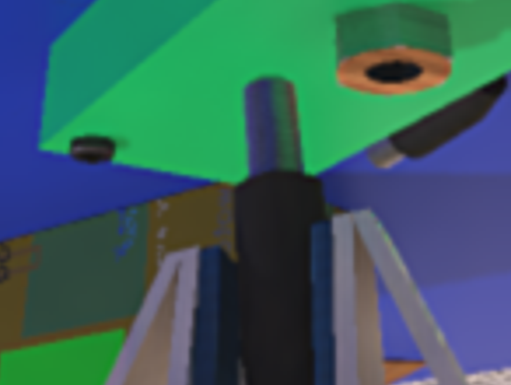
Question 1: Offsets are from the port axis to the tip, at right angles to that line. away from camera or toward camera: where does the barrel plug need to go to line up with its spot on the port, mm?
away from camera, 2.7 mm

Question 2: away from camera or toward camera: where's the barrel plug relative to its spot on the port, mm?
toward camera, 2.7 mm

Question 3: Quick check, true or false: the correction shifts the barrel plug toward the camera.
False

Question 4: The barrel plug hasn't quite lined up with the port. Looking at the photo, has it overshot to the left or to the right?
It has overshot to the left.

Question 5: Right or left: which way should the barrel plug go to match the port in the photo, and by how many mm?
Right, 13.1 mm

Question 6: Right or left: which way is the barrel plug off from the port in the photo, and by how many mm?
Left, 13.1 mm

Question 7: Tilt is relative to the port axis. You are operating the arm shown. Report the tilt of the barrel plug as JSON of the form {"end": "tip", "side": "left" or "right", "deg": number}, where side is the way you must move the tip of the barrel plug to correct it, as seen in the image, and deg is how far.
{"end": "tip", "side": "right", "deg": 4}
